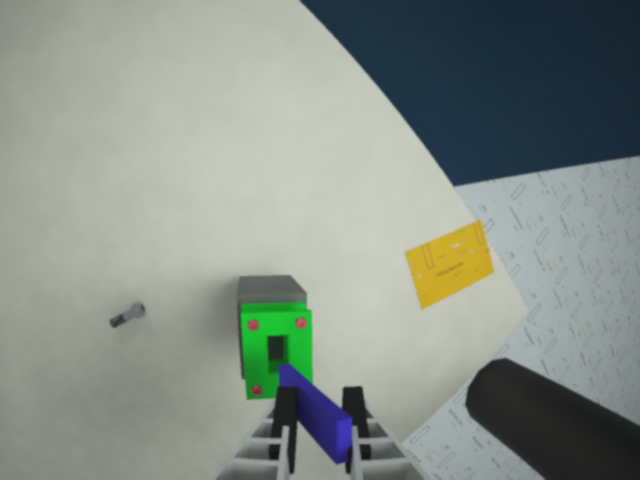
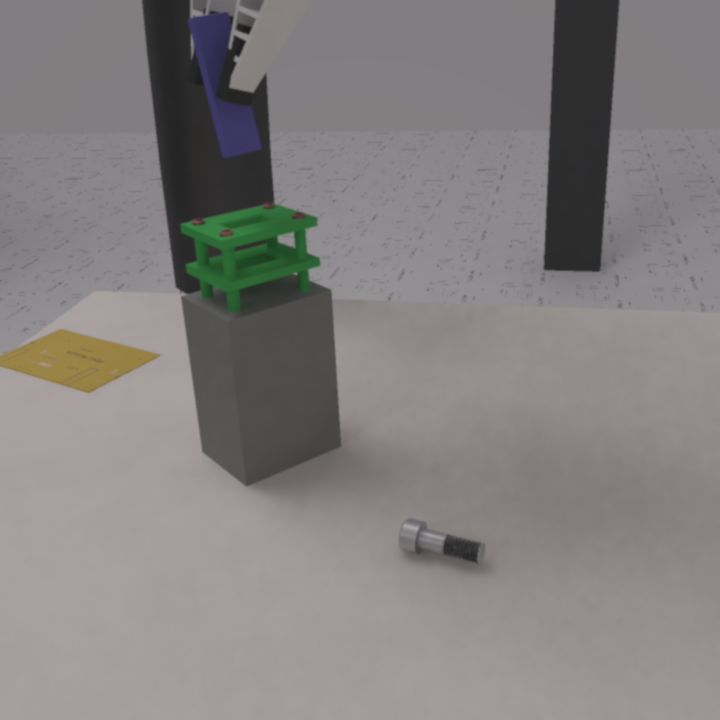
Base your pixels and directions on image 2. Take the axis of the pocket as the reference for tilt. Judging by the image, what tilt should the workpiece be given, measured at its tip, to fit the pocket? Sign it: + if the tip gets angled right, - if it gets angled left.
-9°
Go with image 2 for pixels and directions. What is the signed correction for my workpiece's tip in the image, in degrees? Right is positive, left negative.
-9°
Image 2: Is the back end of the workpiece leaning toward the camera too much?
No
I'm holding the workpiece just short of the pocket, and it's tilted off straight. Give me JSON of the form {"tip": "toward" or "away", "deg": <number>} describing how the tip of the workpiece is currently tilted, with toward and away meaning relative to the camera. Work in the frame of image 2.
{"tip": "toward", "deg": 9}
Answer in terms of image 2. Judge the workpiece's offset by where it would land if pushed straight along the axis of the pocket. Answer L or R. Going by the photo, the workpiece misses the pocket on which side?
R
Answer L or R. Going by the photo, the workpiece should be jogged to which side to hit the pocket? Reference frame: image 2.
L
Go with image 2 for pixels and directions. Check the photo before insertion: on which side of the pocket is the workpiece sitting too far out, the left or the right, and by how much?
The right, 0.8 mm
